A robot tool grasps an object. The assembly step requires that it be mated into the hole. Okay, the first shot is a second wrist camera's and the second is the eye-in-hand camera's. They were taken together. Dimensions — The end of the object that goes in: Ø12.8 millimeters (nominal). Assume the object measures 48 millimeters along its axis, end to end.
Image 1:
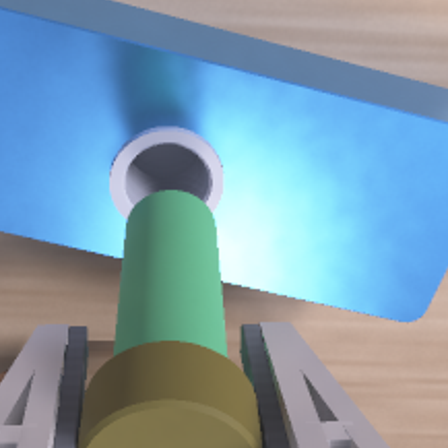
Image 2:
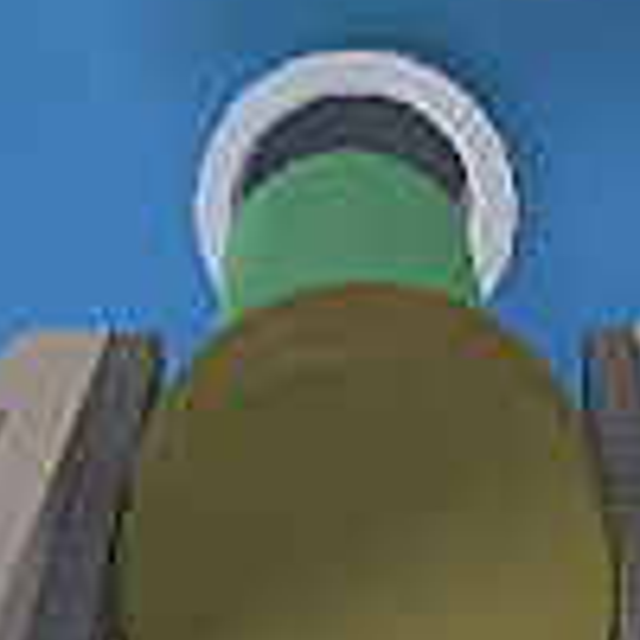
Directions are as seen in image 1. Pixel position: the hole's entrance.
[166, 183]

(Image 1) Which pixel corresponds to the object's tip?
[170, 230]

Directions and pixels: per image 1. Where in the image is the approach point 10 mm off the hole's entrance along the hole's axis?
[169, 214]

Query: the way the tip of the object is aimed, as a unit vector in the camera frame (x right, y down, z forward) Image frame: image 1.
[0.03, -0.47, 0.88]

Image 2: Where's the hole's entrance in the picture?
[355, 209]

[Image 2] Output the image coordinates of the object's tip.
[347, 274]

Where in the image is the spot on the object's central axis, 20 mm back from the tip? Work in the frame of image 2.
[354, 382]

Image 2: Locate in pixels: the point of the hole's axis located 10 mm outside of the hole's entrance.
[351, 251]

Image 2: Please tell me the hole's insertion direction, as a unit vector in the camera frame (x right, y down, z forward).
[-0.01, -0.06, 1.00]

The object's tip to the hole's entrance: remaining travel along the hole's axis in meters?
0.0149 m

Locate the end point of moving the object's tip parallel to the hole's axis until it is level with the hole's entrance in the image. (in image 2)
[353, 210]

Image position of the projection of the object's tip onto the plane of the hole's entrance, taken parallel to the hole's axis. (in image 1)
[167, 183]

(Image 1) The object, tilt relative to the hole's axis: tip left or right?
right

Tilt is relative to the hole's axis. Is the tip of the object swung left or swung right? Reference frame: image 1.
It's swung right.

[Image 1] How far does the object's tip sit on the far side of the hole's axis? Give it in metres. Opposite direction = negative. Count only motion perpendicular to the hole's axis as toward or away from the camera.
0.0000

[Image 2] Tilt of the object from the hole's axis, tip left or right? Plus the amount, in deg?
2.2 degrees left

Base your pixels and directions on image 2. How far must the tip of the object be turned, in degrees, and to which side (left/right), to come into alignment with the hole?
2.2 degrees, right
